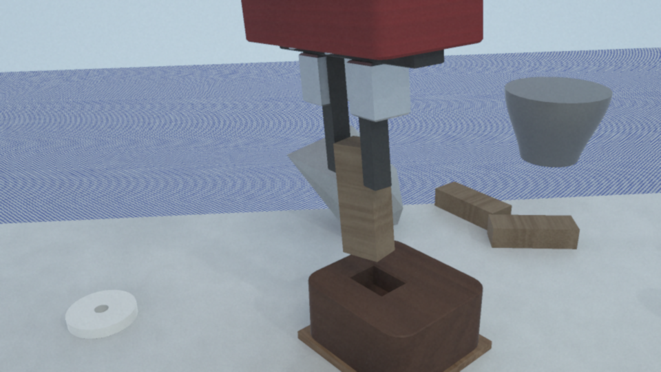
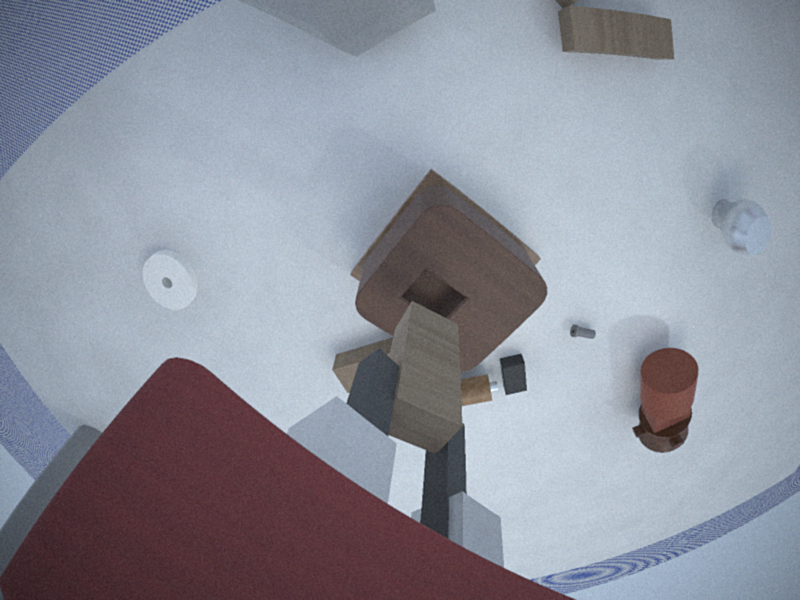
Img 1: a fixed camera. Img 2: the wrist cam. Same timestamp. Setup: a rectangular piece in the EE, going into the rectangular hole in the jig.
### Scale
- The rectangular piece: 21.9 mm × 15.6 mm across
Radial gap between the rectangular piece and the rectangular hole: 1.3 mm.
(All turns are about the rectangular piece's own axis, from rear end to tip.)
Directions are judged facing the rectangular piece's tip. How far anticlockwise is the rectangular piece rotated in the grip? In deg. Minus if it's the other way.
-19.8
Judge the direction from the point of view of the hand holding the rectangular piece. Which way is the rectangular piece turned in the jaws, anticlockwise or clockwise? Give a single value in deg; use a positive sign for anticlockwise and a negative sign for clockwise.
19.8
